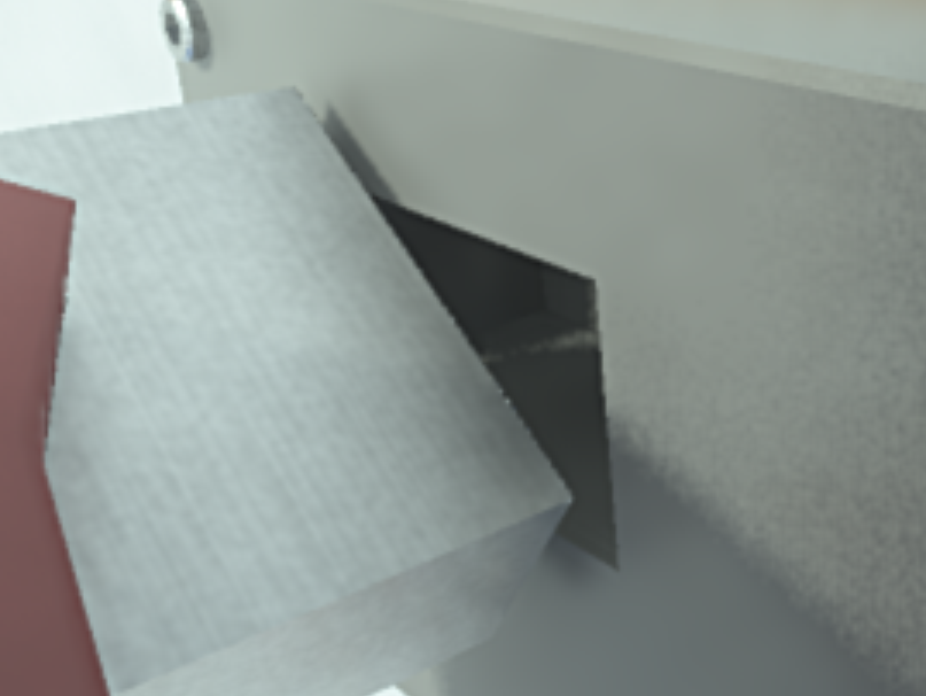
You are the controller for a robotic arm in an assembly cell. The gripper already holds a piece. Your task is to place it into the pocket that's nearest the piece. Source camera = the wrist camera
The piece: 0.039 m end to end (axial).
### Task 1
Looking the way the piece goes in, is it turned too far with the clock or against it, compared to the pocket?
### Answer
With it
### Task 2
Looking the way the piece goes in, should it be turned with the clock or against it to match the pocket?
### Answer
Against it
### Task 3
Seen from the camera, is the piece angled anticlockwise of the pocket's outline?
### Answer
No
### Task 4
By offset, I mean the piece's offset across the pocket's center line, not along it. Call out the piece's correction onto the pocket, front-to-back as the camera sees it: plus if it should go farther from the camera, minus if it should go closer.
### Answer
-0.9 mm
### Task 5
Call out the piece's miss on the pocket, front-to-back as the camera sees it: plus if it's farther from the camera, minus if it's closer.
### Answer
+0.9 mm
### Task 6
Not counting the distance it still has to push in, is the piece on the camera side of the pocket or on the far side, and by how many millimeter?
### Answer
On the far side, 0.9 mm.
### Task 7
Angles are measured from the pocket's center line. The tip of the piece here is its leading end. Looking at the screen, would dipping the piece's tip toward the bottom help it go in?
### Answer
No
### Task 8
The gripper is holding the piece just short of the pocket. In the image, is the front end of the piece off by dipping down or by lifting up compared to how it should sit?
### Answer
down
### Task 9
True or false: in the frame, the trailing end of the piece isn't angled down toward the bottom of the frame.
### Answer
True
